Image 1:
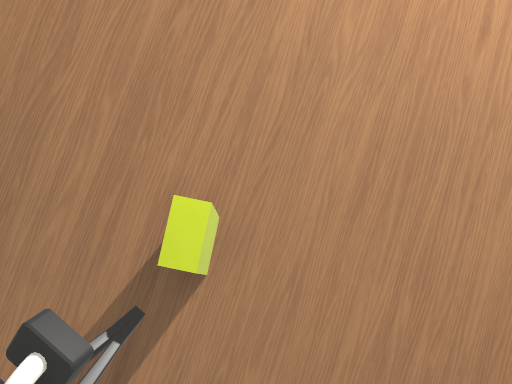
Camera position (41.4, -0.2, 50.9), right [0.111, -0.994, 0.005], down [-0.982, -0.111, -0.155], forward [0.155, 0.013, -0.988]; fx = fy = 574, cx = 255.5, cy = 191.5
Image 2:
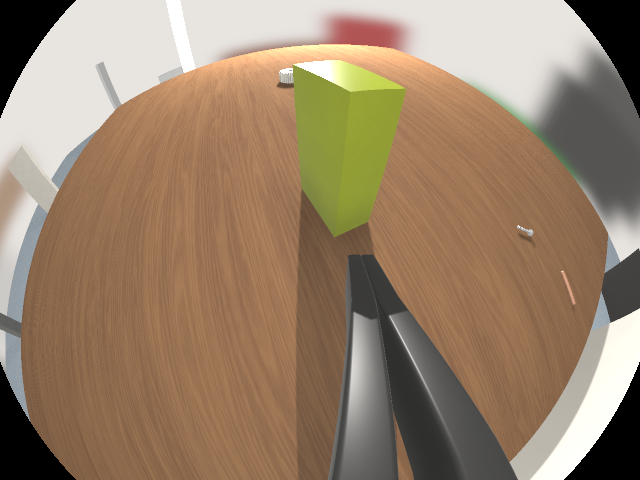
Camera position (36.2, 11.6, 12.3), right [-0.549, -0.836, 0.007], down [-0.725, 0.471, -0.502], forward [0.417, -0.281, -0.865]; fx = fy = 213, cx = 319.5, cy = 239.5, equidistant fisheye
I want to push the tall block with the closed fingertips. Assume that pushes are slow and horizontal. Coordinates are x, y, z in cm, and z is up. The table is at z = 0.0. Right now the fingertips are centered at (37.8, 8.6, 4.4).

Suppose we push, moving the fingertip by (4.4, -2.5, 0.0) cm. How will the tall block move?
It slides along with almost no turn.

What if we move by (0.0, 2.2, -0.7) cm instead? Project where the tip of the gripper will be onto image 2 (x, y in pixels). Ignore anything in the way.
(312, 308)

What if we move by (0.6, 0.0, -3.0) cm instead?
(342, 285)

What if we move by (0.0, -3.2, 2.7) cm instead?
(436, 198)

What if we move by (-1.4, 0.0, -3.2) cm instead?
(363, 315)

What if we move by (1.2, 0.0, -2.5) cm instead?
(337, 272)

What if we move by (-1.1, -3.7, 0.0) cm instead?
(432, 249)

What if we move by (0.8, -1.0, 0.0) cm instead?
(366, 247)

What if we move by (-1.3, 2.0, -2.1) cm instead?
(333, 334)
